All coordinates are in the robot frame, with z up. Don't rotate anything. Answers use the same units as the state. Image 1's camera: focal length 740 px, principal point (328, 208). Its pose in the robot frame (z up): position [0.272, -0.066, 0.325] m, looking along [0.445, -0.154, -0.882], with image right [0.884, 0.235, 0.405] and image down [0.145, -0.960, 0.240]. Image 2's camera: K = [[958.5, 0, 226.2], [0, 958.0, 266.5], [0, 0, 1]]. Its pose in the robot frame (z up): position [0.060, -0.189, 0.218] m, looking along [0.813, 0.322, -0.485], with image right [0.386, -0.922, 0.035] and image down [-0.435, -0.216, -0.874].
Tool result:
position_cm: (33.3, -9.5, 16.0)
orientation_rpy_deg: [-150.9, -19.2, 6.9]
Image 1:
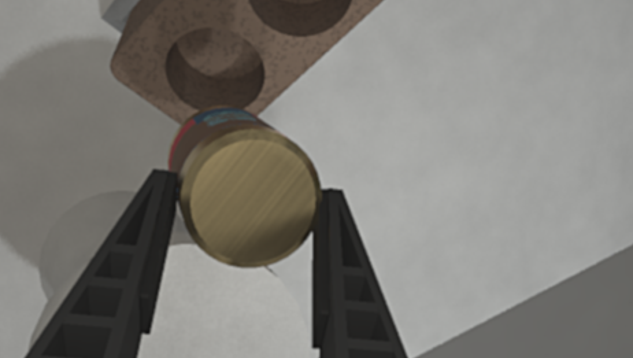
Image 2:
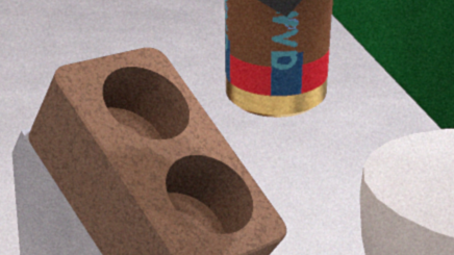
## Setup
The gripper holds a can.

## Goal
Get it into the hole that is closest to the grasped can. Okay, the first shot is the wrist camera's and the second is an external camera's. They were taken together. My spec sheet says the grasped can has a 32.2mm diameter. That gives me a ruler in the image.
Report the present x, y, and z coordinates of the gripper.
(33.3, -9.5, 16.0)
